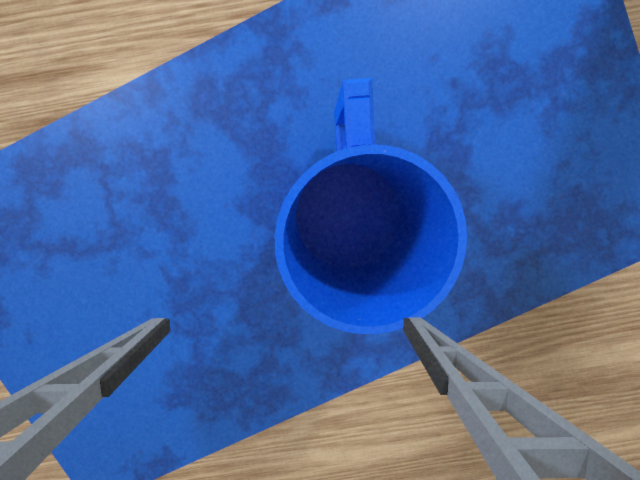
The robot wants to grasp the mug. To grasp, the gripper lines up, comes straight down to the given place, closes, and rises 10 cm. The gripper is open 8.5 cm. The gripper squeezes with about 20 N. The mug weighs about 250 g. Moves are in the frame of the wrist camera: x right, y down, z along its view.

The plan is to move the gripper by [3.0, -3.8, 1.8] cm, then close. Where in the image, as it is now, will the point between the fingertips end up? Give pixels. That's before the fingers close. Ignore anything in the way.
[364, 223]

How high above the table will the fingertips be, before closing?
9.9 cm

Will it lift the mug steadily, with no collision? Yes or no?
Yes
